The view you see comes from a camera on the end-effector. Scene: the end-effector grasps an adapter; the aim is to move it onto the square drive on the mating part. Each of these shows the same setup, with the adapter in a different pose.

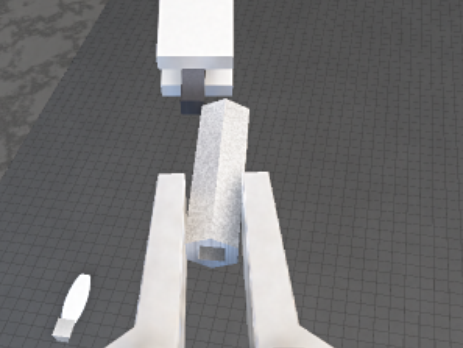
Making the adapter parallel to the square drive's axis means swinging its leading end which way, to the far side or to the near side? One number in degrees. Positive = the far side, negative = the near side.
-3

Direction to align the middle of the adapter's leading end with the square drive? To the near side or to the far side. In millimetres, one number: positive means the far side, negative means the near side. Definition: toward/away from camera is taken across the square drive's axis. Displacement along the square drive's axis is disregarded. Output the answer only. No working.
-1.8

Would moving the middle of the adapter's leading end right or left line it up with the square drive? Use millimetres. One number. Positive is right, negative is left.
-9.0

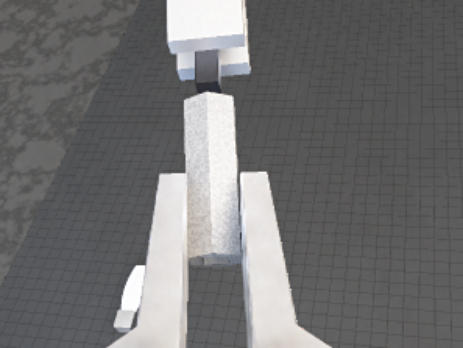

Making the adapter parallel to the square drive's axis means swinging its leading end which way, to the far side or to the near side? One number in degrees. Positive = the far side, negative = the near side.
9

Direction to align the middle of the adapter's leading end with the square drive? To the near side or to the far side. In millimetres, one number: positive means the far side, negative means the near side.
1.4

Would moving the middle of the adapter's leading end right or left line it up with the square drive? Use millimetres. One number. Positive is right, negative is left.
-0.3
